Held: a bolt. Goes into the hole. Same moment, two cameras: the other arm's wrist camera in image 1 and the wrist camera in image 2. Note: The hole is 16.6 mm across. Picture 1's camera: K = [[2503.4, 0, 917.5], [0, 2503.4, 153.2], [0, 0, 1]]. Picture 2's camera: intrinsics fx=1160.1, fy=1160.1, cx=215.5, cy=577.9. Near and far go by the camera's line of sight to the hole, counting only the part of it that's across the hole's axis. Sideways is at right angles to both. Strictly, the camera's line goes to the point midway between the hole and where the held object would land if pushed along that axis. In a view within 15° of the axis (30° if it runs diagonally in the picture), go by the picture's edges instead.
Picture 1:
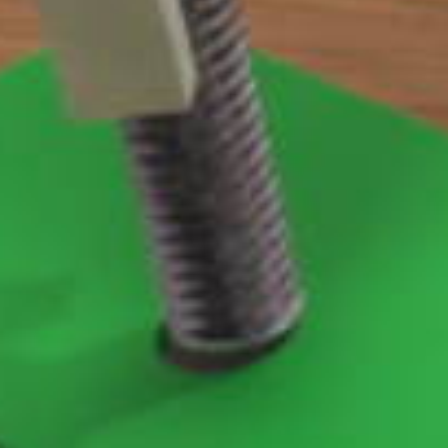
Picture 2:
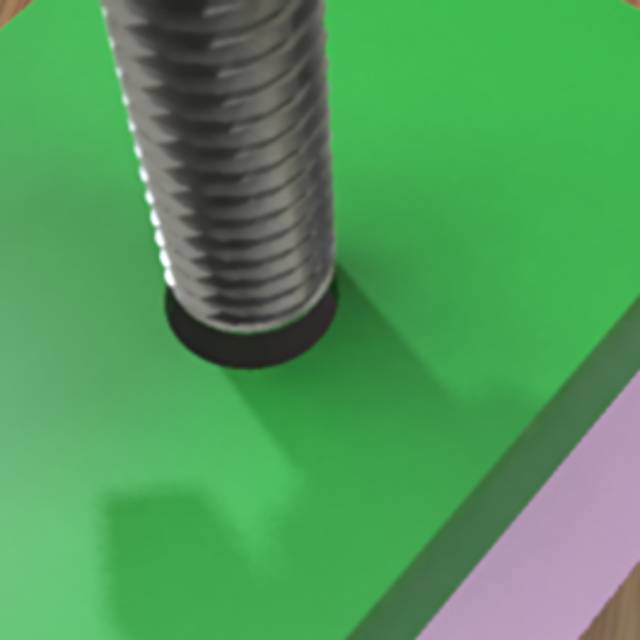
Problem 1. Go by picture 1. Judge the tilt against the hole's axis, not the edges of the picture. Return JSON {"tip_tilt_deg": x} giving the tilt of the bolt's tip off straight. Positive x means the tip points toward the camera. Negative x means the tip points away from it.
{"tip_tilt_deg": 2}
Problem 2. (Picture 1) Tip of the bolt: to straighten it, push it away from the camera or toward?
Away
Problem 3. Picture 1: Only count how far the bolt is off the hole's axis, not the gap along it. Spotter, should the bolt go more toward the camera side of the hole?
No
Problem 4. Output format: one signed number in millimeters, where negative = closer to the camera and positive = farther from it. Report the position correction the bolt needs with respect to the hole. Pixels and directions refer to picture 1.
1
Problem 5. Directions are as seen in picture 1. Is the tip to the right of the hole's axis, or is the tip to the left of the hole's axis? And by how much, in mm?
1 mm right
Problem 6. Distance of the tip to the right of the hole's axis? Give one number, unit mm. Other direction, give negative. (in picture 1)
1
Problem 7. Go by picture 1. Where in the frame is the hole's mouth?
[226, 329]
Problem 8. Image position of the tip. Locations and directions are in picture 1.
[236, 316]
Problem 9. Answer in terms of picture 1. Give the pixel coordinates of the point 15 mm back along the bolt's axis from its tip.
[211, 207]
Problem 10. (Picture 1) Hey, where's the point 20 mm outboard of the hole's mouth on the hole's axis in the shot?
[191, 188]
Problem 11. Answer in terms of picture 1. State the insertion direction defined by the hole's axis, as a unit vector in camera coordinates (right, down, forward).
[0.05, 0.84, 0.54]
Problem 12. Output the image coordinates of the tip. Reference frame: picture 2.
[252, 268]
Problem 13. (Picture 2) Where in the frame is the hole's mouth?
[251, 296]
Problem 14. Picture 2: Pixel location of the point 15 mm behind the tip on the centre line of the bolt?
[235, 151]
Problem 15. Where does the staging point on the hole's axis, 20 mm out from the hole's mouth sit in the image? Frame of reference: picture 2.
[237, 137]
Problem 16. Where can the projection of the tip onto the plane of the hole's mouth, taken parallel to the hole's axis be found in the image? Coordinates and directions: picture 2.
[253, 282]
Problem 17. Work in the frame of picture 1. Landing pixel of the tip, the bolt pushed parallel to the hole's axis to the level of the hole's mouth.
[240, 329]
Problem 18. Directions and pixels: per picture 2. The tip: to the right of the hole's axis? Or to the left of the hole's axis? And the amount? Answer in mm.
0 mm
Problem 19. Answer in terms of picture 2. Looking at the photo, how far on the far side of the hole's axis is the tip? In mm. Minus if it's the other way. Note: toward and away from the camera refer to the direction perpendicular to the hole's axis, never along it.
2
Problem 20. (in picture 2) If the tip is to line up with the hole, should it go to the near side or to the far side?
near side
